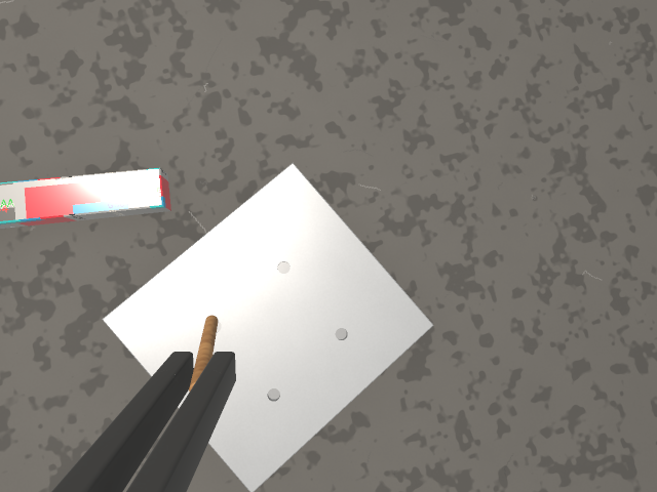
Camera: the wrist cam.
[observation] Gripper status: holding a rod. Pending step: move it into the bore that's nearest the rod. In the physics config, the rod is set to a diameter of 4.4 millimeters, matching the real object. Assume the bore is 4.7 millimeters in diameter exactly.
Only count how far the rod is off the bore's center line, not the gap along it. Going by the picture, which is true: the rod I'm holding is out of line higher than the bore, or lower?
higher
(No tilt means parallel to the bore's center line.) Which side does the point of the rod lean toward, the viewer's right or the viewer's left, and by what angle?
The viewer's left, 6°
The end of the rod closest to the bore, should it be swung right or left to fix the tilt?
It should be swung right.
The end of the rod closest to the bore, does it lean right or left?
It leans left.
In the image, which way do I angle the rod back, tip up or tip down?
Tip down
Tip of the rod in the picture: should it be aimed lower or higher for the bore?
lower
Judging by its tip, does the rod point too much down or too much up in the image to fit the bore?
up
